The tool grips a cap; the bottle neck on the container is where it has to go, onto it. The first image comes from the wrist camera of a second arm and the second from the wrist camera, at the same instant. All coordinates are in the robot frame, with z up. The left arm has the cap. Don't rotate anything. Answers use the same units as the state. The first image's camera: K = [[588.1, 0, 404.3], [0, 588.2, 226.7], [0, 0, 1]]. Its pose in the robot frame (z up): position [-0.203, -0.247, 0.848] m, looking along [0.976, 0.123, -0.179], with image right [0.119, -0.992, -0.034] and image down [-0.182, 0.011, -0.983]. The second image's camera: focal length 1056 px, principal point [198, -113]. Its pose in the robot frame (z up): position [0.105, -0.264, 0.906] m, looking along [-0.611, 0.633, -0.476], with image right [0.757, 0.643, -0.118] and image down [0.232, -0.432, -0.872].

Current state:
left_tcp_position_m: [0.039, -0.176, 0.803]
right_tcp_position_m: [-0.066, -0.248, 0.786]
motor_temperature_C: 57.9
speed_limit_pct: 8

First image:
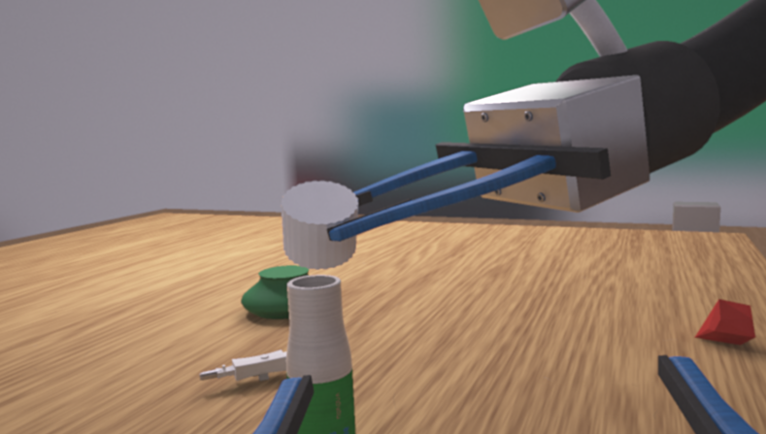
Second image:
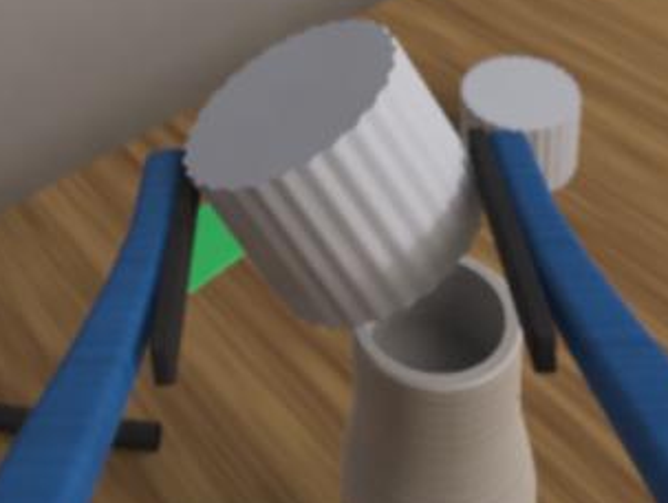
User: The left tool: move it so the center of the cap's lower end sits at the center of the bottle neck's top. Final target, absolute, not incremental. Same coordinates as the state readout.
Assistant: [0.044, -0.171, 0.785]
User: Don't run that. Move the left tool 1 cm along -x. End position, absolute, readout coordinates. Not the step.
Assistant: [0.029, -0.176, 0.803]
